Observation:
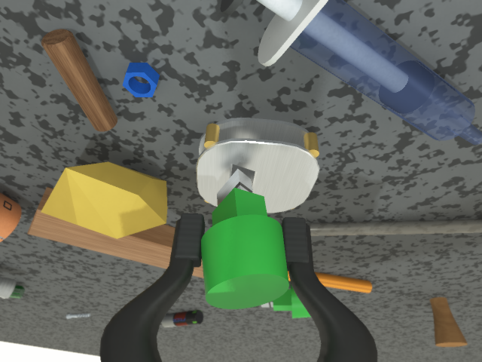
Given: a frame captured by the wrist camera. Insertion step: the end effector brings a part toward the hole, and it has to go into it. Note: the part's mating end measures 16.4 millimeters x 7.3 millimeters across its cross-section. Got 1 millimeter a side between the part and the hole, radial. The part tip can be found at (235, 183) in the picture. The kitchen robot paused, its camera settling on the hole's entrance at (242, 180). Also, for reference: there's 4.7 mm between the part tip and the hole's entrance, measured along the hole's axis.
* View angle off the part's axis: 51°
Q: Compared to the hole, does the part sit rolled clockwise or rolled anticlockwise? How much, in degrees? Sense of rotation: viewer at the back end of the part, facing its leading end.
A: Clockwise, 26°
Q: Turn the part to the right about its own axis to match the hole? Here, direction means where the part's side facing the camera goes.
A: No
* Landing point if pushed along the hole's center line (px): (235, 173)
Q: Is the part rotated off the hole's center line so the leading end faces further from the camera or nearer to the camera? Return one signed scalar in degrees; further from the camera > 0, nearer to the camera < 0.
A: +5
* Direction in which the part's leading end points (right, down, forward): [-0.10, -0.77, 0.63]
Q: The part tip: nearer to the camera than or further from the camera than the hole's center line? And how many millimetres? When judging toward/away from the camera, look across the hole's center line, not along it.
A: Nearer, 5 mm
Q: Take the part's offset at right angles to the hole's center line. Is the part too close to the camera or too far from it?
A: Too close
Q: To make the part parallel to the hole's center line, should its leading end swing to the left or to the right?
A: Right
